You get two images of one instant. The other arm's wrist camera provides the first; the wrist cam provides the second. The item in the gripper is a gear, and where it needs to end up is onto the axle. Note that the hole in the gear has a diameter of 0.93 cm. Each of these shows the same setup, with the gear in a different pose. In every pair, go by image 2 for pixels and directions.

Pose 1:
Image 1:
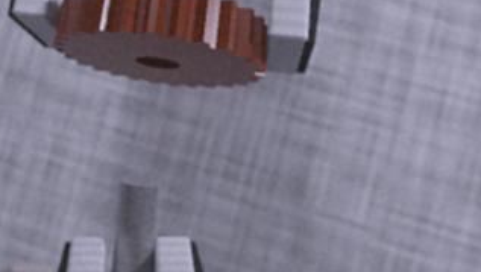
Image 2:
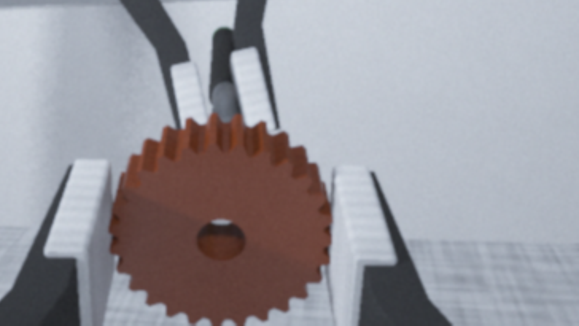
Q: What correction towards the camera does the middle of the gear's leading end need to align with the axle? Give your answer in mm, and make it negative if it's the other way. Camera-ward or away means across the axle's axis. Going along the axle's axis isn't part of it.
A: 0.5
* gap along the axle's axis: 23.3 mm

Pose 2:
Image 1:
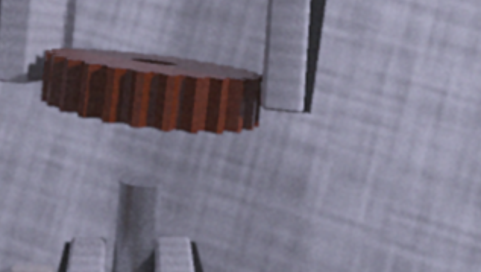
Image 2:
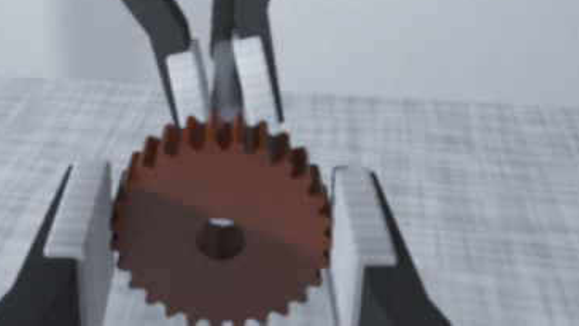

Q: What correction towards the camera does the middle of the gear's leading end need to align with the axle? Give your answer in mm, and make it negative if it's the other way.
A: -2.3
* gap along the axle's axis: 14.5 mm

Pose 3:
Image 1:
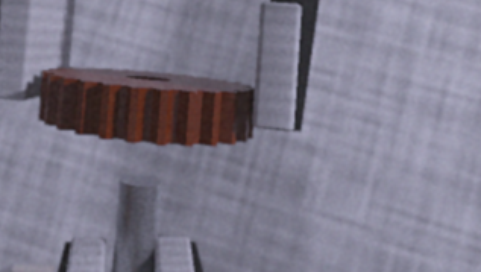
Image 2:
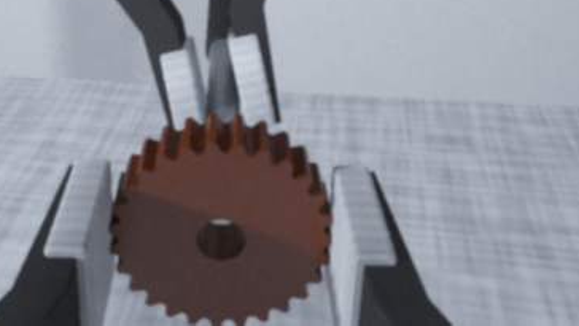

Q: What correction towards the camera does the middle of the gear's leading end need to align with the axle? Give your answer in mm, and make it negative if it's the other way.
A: 0.0
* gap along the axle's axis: 11.1 mm

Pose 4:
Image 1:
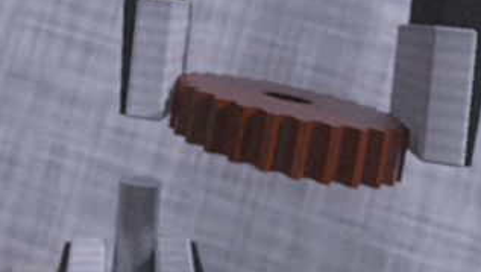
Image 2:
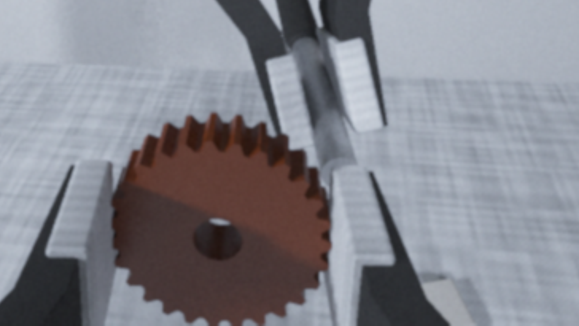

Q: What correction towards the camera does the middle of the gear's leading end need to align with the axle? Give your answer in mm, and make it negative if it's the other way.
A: -5.8
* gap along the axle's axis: 10.2 mm
